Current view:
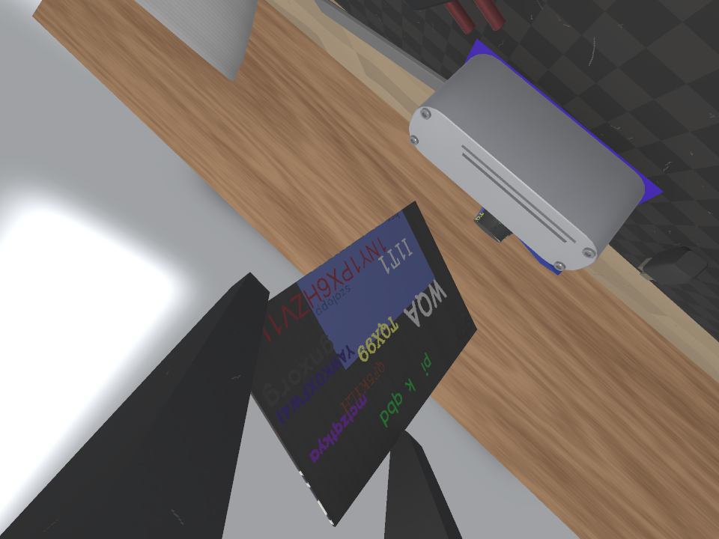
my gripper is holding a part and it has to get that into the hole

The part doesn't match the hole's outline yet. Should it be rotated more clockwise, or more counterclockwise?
It should be rotated more counterclockwise.
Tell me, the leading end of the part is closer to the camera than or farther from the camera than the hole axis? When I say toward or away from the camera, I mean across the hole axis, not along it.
Closer
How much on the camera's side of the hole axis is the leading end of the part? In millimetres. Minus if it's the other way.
5.6
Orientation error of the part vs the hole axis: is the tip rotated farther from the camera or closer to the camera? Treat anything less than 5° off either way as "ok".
Farther
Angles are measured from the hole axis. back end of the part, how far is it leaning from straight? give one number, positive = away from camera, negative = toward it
-27.6°
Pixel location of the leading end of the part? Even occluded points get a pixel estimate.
(446, 267)
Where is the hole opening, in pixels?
(513, 197)
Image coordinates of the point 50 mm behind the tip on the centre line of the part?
(368, 345)
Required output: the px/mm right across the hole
2.5
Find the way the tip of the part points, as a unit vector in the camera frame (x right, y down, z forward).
[0.59, -0.45, 0.67]
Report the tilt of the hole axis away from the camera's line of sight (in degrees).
53.8°
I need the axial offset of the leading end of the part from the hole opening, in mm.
45.1 mm
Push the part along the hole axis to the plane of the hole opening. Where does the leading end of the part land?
(516, 188)
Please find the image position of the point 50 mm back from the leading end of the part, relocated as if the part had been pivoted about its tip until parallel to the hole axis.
(355, 371)
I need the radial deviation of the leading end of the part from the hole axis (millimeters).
5.9 mm
